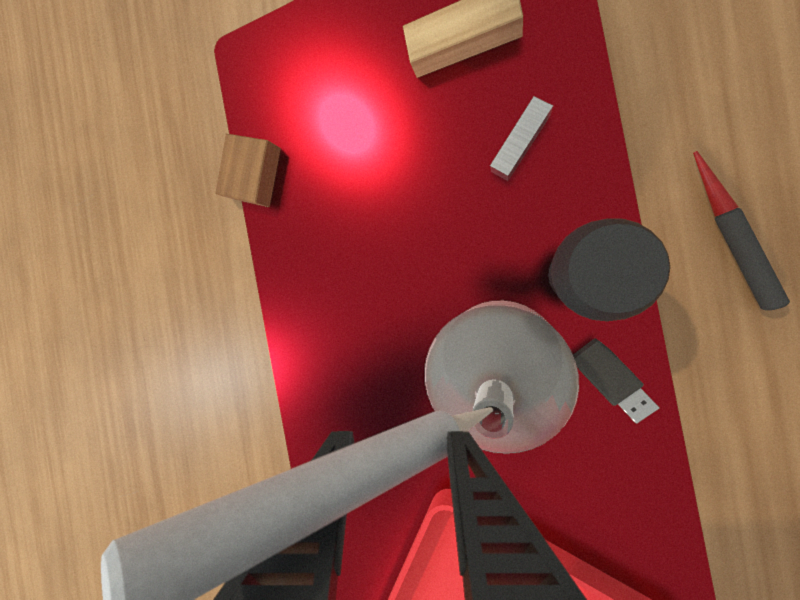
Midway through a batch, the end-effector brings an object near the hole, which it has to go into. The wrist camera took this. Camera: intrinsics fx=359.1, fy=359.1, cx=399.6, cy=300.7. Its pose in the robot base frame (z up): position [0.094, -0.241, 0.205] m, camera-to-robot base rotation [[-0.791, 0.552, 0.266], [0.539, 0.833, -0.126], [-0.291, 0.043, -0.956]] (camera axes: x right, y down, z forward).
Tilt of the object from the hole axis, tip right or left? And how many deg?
right, 27 degrees

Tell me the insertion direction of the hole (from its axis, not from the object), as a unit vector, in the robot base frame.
[0.00, 0.00, -1.00]

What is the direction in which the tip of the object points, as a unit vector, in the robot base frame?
[-0.37, 0.26, -0.89]

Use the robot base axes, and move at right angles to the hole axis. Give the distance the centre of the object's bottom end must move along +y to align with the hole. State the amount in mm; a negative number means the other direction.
3

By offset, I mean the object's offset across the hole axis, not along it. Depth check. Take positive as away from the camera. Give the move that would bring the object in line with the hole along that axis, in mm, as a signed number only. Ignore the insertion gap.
+3

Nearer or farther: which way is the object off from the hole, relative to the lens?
Nearer

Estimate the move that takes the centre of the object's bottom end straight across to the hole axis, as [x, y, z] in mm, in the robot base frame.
[1.7, 2.9, 0.0]
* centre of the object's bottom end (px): (490, 409)
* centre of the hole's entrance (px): (492, 419)
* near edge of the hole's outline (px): (493, 406)
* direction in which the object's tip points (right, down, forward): [0.69, -0.03, 0.72]
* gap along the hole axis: 2 mm
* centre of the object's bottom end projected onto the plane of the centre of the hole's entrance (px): (491, 407)
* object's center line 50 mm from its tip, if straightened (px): (473, 526)
